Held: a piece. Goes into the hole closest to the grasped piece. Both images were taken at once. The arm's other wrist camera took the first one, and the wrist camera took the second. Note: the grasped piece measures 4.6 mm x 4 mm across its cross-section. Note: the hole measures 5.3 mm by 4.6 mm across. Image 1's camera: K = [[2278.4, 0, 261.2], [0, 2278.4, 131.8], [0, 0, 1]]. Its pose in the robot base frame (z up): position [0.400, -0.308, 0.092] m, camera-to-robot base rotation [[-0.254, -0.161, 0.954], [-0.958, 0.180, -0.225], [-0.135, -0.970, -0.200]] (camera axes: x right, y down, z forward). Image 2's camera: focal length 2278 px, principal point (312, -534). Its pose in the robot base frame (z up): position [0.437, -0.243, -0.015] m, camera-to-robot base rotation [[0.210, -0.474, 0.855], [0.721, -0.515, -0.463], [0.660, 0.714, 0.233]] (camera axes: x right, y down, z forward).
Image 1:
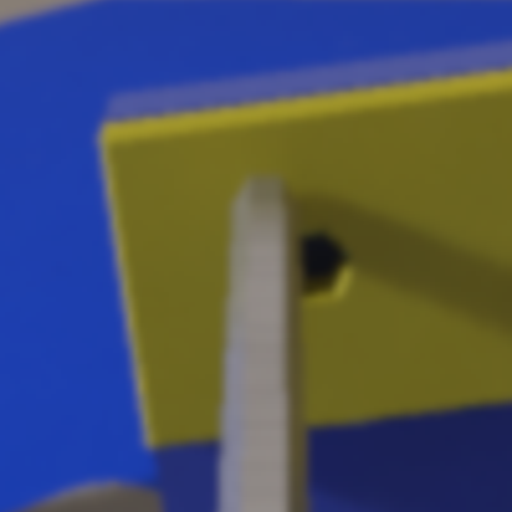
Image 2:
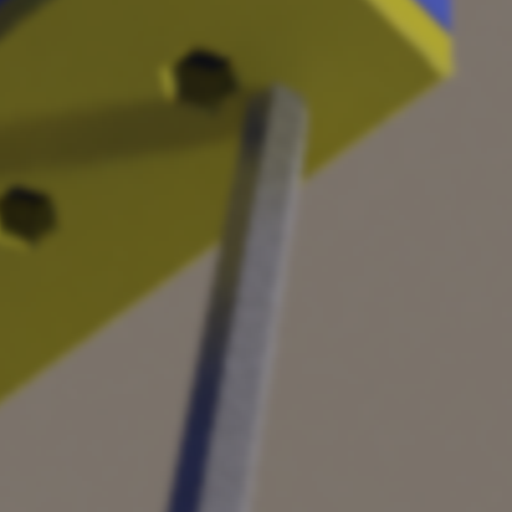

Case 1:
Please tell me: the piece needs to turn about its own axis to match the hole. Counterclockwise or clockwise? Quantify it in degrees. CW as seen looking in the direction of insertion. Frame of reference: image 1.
Counterclockwise, 8°
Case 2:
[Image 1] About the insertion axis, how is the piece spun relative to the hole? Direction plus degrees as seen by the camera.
CW 8°
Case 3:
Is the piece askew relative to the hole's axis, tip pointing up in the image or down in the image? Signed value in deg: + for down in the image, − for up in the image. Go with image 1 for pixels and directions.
-6
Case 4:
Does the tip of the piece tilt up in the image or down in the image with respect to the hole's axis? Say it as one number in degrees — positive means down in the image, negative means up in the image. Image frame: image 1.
-6
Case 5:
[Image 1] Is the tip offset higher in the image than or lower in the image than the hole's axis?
Higher
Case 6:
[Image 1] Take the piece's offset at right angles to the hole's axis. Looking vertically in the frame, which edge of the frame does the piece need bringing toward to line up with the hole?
The bottom edge
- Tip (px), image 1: (266, 202)
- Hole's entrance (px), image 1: (313, 266)
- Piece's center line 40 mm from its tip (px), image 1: (264, 448)
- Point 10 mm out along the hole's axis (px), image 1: (316, 305)
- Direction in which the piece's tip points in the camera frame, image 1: [0.00, -0.31, 0.95]
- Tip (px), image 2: (278, 110)
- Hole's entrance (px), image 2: (201, 81)
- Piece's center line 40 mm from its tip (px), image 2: (213, 484)
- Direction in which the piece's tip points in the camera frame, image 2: [0.07, -0.24, 0.97]
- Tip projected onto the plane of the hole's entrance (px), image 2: (278, 107)
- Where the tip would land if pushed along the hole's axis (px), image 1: (266, 201)
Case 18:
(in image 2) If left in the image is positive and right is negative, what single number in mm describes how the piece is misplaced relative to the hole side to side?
-6 mm
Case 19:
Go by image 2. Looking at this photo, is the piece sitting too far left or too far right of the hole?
It's sitting too far right.
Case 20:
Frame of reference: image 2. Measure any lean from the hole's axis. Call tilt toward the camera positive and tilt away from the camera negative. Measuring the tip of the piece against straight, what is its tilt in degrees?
-5°
